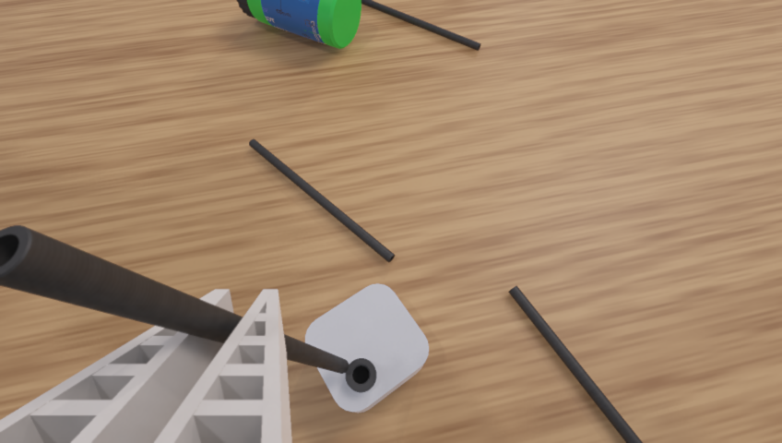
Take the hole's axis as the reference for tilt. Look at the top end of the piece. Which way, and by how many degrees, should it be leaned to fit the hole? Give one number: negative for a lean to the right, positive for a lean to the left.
-8°
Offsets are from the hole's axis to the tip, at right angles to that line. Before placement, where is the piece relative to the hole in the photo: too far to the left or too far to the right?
It's too far to the left.
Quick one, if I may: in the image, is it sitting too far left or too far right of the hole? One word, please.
left
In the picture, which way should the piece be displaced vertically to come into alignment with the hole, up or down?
Down
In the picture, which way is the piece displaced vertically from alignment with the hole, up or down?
Up
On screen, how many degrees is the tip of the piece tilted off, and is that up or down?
2°, up
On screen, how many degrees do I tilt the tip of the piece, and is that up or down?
2°, down
